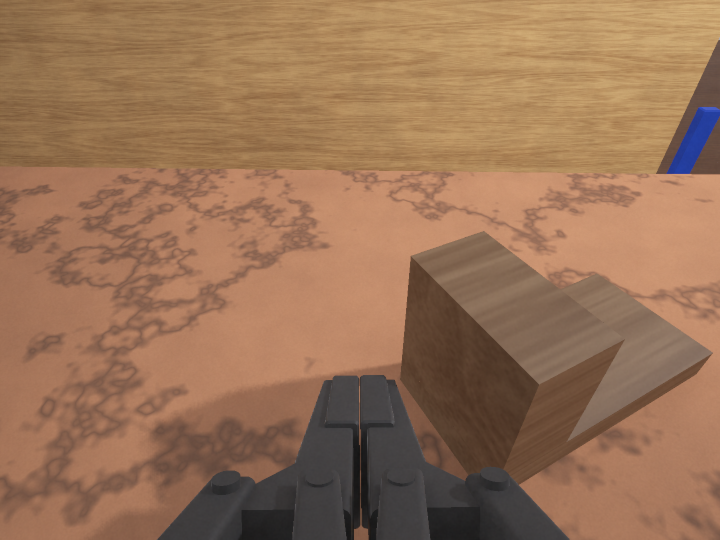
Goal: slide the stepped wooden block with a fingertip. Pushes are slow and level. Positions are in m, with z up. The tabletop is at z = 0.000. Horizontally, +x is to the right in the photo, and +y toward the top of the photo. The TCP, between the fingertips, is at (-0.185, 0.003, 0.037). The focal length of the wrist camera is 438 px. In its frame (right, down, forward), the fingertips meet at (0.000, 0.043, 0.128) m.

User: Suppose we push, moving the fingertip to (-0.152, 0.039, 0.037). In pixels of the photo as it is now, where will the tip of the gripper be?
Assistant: (453, 325)

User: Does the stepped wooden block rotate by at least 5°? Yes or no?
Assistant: Yes

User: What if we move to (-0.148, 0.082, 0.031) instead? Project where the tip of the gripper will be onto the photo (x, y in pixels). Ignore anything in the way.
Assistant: (444, 263)

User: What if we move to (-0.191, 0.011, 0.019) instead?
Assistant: (343, 423)
